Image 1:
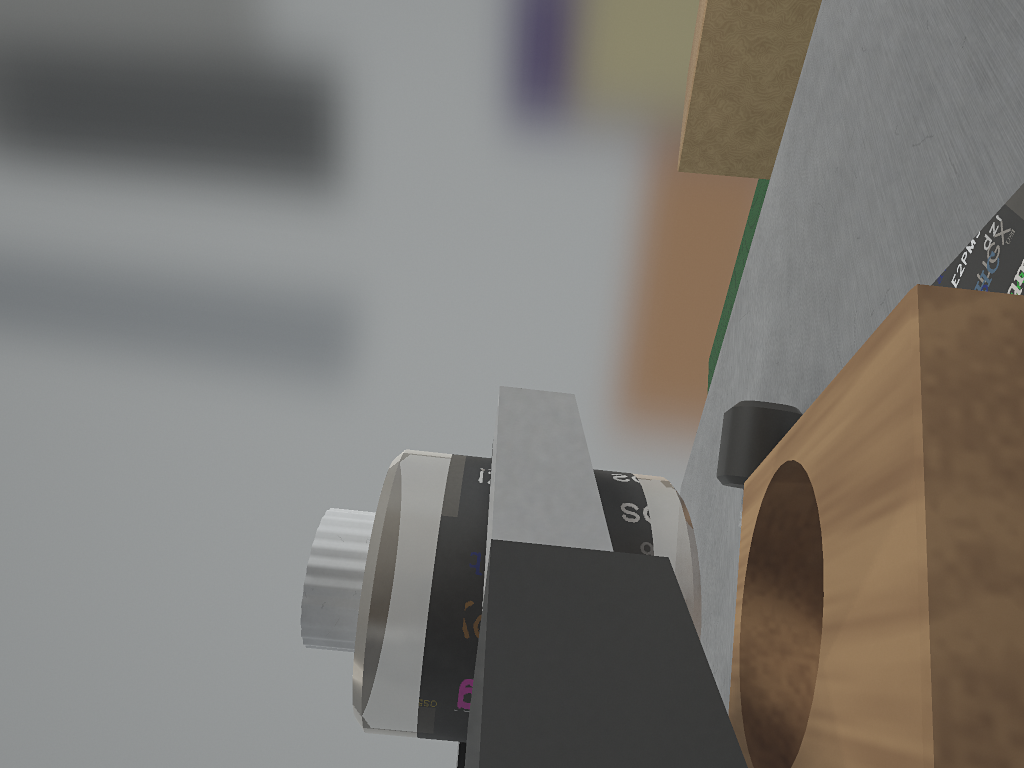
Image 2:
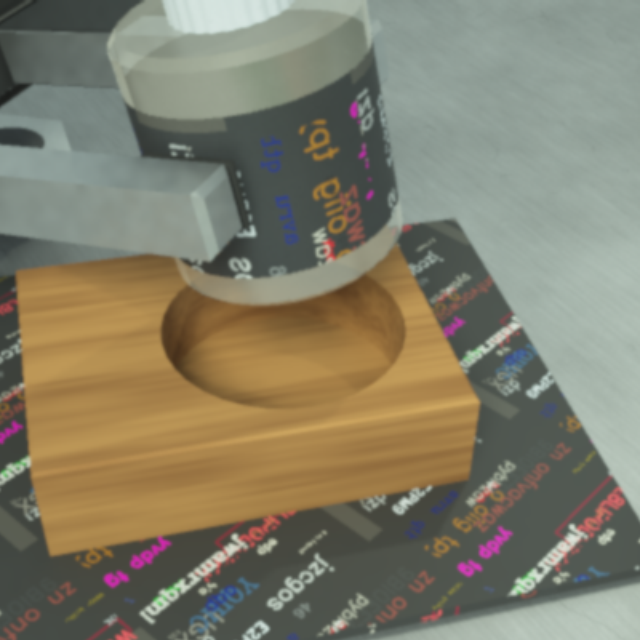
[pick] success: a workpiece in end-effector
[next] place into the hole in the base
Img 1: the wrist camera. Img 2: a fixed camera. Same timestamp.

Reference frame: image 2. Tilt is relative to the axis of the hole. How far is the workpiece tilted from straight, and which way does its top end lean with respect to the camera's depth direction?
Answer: 4 degrees, top end away from the camera
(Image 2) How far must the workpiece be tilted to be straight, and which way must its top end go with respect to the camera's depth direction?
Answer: 4 degrees, top end toward the camera
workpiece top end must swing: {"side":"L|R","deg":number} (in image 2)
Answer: {"side":"R","deg":11}
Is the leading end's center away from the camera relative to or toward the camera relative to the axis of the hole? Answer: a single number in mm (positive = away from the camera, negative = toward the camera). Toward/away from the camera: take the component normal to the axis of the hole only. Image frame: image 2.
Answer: 4.0
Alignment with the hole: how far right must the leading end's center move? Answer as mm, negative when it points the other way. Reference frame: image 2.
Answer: -2.0
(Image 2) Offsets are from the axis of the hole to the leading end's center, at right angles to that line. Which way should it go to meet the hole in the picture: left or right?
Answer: Left
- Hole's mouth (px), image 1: [773, 611]
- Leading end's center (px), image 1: [659, 609]
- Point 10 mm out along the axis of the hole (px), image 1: [721, 601]
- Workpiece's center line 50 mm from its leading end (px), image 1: [415, 585]
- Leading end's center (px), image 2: [291, 243]
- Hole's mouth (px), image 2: [283, 325]
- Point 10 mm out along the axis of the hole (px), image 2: [283, 293]
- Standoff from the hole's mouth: 21.4 mm
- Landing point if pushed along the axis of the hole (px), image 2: [291, 315]
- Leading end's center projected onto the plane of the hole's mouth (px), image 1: [769, 630]
